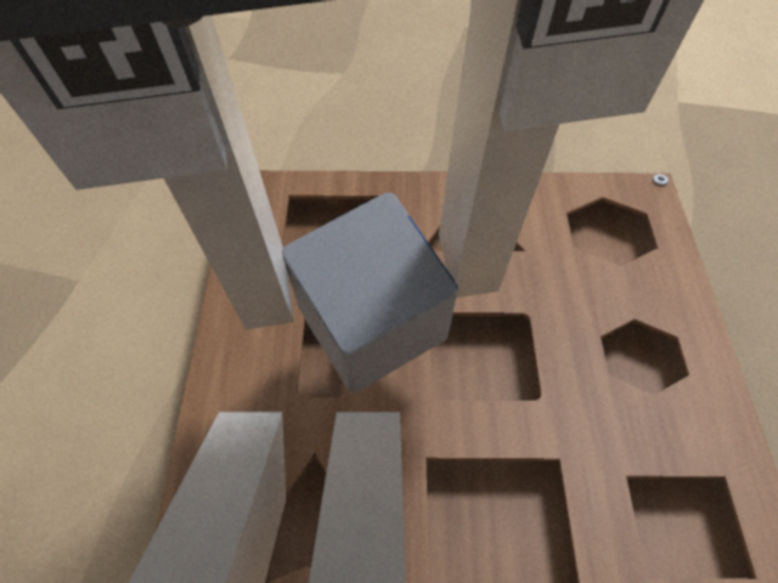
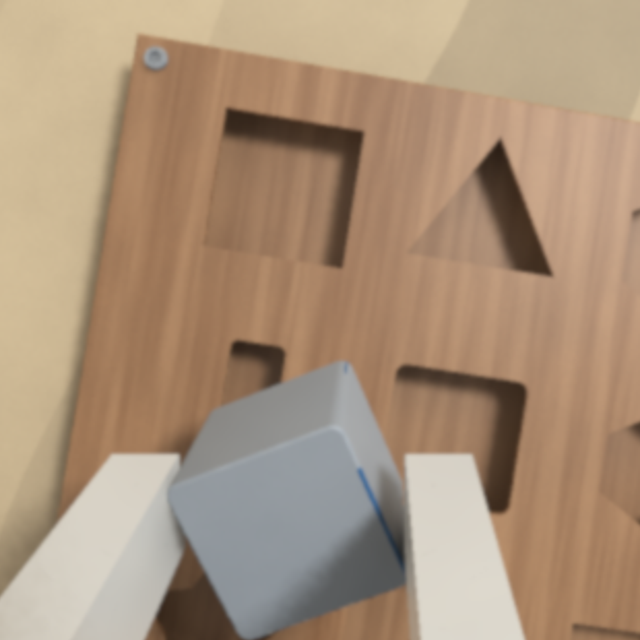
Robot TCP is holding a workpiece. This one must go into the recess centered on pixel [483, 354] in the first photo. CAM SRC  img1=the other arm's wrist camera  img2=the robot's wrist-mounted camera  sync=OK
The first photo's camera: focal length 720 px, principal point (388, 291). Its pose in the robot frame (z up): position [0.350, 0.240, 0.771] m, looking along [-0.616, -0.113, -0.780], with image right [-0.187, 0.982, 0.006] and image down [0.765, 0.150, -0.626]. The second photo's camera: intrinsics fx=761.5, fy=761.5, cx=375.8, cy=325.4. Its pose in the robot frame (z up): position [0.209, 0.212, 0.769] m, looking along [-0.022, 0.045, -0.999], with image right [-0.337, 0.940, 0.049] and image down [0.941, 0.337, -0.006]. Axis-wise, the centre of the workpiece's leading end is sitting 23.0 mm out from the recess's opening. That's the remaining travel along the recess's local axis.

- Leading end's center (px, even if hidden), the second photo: (307, 451)

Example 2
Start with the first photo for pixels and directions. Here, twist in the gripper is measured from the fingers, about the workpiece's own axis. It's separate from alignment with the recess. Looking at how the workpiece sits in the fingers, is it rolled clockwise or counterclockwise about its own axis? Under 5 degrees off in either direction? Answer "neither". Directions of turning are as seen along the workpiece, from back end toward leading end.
Counterclockwise
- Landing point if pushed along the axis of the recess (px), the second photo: (311, 435)

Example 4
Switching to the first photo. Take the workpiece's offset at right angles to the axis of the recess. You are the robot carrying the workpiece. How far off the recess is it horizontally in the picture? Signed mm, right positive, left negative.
-33 mm
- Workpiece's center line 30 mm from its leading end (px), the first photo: (369, 275)
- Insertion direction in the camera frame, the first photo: [-0.01, 0.63, 0.78]
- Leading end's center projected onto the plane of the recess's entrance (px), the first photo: (373, 365)
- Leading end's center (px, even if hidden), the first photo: (372, 319)
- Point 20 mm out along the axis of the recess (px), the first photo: (490, 315)

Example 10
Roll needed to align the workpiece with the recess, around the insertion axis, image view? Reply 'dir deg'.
cw 32

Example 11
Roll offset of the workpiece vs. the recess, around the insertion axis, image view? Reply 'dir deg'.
ccw 32
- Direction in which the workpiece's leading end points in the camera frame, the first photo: [0.00, 0.39, 0.92]

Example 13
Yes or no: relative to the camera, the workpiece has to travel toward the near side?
No

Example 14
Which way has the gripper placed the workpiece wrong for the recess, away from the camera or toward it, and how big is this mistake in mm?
Toward the camera, 8 mm.
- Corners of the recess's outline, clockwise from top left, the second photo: (397, 362), (529, 383), (508, 516), (375, 496)
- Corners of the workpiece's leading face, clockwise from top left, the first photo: (297, 302), (390, 251), (448, 337), (352, 393)
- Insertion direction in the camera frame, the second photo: [-0.05, 0.01, 1.00]
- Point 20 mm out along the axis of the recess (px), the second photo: (467, 453)

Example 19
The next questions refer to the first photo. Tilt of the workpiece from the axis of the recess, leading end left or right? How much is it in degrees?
Left, 1 degree

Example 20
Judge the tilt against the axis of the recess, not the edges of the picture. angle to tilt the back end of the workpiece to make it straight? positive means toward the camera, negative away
-16°

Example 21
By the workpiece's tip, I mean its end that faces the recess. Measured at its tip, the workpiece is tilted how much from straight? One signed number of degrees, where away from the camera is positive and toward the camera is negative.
+16°
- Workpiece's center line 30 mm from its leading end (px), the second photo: (291, 526)
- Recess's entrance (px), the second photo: (453, 439)
